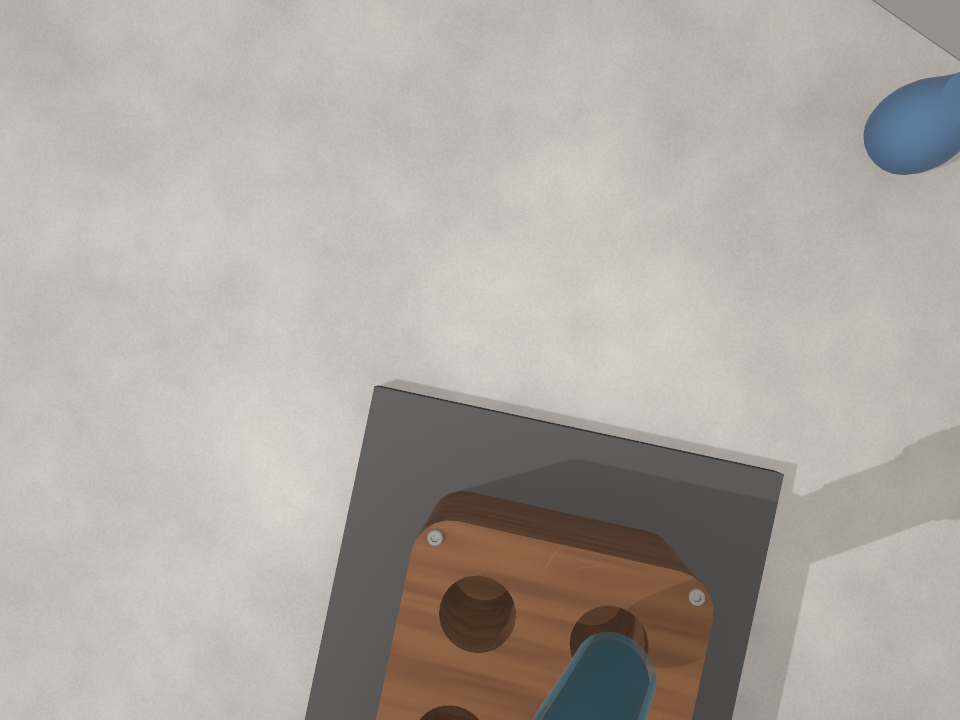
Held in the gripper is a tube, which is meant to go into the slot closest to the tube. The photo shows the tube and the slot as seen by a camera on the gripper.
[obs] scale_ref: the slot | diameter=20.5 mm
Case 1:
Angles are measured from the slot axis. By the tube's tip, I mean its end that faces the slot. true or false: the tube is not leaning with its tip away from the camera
false
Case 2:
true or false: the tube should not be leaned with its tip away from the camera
true
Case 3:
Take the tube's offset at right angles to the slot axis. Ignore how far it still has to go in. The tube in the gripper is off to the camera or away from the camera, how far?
To the camera, 0.6 mm.
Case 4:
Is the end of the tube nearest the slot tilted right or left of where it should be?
right
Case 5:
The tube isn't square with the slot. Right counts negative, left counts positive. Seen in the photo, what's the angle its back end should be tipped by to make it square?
-19.3°
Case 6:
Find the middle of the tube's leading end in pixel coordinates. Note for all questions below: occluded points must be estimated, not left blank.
[615, 671]
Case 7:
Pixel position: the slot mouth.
[608, 645]
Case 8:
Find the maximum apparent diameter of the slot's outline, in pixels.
80 px
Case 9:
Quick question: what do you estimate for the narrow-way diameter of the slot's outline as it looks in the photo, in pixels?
77 px
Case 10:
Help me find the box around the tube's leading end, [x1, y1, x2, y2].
[579, 634, 652, 709]
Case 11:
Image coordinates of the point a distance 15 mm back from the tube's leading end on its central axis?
[600, 701]
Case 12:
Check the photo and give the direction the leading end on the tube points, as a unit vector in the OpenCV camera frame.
[0.41, 0.03, 0.91]
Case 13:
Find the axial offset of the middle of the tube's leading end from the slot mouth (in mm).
15.0 mm
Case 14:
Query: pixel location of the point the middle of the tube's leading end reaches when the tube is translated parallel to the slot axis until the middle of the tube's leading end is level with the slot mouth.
[606, 643]
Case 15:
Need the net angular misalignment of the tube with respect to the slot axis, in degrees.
20.8°
